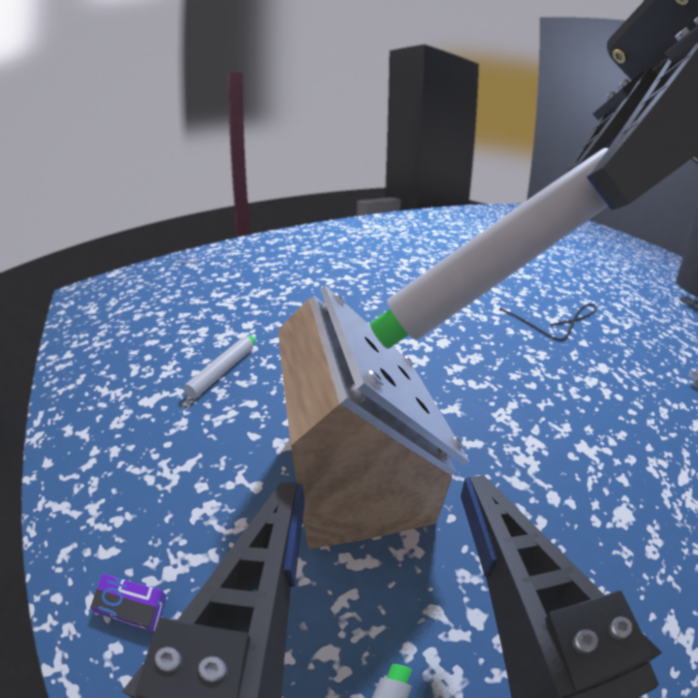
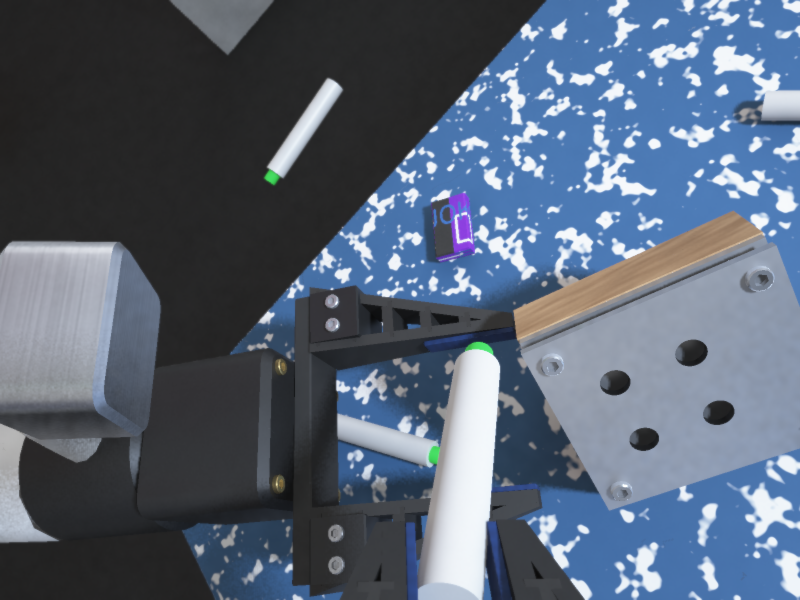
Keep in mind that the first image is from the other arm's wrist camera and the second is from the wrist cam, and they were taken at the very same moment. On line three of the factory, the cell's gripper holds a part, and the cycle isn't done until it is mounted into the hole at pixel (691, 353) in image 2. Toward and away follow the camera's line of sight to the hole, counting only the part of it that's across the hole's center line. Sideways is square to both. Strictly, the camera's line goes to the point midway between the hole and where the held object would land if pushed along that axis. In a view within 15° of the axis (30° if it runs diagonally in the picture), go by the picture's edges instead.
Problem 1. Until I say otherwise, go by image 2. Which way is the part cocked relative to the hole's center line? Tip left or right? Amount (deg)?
right, 6 degrees
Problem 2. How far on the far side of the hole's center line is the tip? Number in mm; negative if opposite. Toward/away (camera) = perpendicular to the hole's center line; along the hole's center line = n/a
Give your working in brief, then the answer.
Image 2: tip at (479, 353), hole at (691, 353)
Image 1: tip at (379, 336), hole at (371, 344)
Let g be the gap along the axis, d the offset away from image 2's camera, and s the offset to the right in image 2
s ≈ -44.5 mm
In image 2 it looks -20.7 mm out along the axis: 0.55 g + 0.8 d + 0.21 s = -20.7
In image 1 it looks 2.2 mm out along the axis: 0.98 g + 0.08 d + 0.17 s = 2.2
Solving: g = 11.8 mm, d = -22.3 mm
=> -22.3
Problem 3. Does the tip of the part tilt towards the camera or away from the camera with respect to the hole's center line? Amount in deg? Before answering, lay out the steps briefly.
Tip at (479, 353)
50 mm back along its center line: (455, 542)
If it were straight, that would be at (478, 517)
The difference has a component of 22.6 px away from the camera
At about 5.35 px/mm, that's 22.6 / 5.35 = 4.2 mm
Its rear end leans asin(4.2 / 50) = 5° that way, so its tip points towards the camera
=> towards, 5 degrees
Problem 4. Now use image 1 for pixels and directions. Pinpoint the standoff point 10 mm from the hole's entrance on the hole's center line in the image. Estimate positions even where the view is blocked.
(393, 324)
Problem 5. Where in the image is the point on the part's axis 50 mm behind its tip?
(582, 193)
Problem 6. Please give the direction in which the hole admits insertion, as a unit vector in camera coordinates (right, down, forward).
[-0.72, 0.66, 0.23]
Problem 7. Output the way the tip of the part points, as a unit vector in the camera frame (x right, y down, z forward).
[-0.78, 0.55, 0.29]
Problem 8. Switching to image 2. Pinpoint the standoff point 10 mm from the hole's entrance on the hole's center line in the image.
(705, 375)
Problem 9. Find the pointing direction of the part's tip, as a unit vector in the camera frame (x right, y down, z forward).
[0.18, -0.51, 0.84]
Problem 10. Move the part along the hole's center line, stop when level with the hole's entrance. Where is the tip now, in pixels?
(479, 329)
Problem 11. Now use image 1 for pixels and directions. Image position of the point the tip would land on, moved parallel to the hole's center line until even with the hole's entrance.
(337, 374)
